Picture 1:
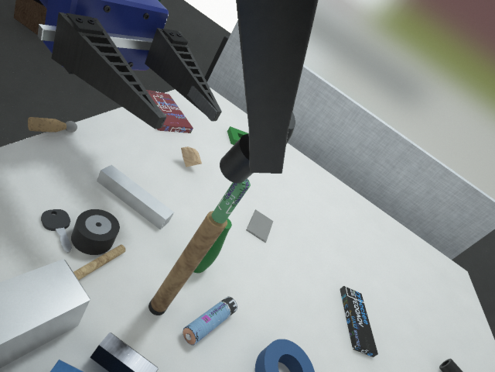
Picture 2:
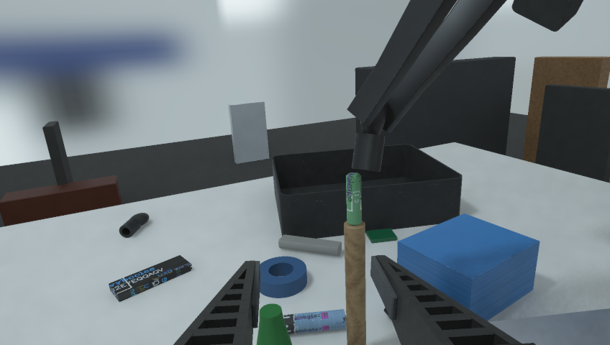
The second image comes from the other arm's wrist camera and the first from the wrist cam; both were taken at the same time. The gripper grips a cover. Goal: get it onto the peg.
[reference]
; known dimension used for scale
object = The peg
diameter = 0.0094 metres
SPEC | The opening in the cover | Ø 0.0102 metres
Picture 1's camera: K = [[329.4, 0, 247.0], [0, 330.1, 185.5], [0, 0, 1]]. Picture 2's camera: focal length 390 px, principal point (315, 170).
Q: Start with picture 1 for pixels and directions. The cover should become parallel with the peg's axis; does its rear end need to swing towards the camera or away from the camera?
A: away

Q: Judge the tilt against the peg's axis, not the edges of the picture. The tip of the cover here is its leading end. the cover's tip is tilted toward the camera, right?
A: no

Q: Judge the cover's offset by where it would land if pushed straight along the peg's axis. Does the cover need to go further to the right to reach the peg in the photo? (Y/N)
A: Y

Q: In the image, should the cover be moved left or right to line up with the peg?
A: Right

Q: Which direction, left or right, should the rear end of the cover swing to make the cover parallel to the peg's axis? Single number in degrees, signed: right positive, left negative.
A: -9

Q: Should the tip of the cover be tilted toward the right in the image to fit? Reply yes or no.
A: yes

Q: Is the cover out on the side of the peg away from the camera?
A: No

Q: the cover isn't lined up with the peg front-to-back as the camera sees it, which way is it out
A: forward, toward the camera
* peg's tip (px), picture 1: (244, 180)
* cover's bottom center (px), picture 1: (233, 169)
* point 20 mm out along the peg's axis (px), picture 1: (262, 152)
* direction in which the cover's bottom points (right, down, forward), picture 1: [-0.52, 0.44, 0.73]
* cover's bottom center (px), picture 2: (365, 170)
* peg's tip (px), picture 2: (353, 174)
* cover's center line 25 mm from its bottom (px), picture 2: (371, 128)
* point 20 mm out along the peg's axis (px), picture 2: (352, 142)
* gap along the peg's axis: 4.1 mm
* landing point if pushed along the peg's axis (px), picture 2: (365, 176)
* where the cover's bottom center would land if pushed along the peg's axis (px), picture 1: (230, 174)

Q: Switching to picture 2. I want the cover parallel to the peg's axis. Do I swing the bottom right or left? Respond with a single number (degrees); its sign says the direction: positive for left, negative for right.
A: -8

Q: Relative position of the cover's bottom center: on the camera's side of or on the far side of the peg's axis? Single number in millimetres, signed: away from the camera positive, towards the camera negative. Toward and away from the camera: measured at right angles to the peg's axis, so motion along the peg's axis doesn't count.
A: -4.7

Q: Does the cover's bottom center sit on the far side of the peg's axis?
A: no
